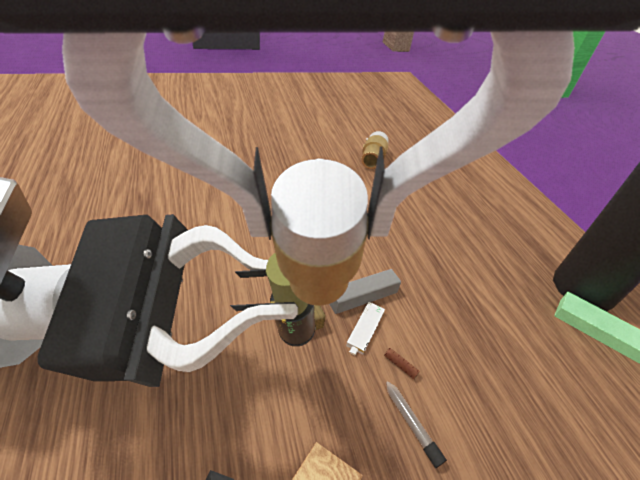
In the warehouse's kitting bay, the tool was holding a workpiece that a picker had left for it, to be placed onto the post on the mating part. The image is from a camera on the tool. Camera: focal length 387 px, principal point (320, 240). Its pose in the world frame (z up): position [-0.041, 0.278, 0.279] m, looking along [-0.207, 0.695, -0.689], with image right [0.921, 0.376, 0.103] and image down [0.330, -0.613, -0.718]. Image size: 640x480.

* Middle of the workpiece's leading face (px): (319, 277)
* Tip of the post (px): (285, 267)
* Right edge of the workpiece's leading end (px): (348, 274)
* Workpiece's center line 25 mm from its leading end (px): (319, 248)
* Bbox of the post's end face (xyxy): [265, 249, 305, 285]
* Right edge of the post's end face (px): (305, 265)
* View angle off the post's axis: 26 degrees
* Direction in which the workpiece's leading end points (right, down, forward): [0.00, 0.50, 0.87]
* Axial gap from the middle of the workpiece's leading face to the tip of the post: 16.3 mm
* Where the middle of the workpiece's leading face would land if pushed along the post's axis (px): (319, 291)
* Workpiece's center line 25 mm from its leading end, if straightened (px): (318, 248)
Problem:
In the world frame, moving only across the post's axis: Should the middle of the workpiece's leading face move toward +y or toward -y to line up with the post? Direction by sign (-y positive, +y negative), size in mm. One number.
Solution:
-4.9
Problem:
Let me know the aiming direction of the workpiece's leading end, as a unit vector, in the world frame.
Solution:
[-0.02, 0.29, -0.96]
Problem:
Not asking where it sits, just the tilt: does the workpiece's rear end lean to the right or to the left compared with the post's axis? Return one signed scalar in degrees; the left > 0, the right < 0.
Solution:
0
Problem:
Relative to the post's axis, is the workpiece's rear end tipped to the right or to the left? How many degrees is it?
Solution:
0 degrees
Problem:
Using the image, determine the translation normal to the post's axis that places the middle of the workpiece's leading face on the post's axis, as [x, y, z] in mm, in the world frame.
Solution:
[-19.1, 4.9, 1.9]
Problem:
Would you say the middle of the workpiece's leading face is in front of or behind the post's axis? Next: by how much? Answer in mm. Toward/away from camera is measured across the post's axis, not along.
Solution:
14.0 mm in front
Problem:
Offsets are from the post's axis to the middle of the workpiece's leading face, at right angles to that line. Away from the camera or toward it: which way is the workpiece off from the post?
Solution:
toward
